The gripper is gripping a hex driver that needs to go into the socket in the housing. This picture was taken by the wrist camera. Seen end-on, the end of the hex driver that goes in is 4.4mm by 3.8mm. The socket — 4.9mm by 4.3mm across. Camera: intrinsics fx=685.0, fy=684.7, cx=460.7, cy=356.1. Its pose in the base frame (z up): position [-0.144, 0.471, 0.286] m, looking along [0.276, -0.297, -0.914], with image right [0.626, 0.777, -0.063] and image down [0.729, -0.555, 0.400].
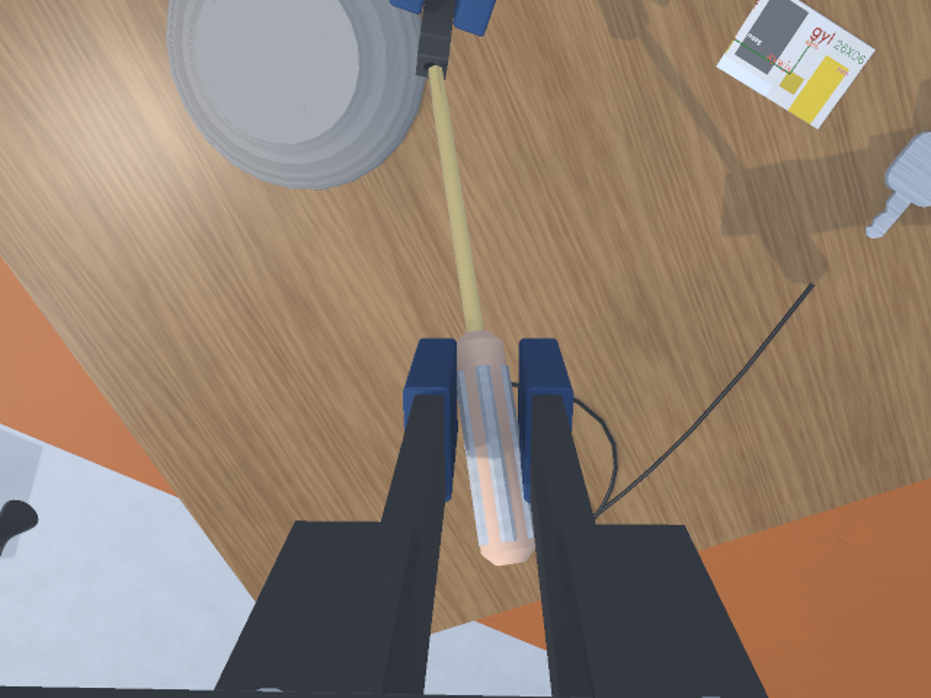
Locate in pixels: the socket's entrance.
(431, 68)
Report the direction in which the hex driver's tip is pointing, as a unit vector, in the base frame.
[-0.71, 0.34, -0.62]
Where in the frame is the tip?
(434, 69)
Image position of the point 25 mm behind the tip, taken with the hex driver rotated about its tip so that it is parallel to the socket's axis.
(425, 146)
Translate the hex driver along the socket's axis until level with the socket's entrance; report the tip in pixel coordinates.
(435, 62)
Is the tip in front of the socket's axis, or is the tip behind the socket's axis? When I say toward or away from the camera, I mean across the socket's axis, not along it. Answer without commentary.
In front
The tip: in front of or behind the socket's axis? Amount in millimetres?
3 mm in front
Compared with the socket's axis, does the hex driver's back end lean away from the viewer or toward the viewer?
Toward
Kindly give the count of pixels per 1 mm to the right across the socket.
3.4
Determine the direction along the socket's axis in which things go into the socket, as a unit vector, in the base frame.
[-0.57, 0.53, -0.62]
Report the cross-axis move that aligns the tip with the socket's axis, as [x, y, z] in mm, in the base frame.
[0.4, -2.2, -2.2]
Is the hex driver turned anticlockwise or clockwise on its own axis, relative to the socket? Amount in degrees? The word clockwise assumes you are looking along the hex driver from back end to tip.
Unclear from this view: probably between 6 deg clockwise and 30 deg anticlockwise. A closer look or another angle would help.
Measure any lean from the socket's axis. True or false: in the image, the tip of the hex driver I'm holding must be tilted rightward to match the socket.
True
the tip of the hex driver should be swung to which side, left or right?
right
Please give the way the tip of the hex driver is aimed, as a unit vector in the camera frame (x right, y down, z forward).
[-0.14, -0.95, 0.27]
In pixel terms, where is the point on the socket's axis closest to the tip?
(430, 75)
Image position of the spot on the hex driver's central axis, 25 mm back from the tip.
(446, 145)
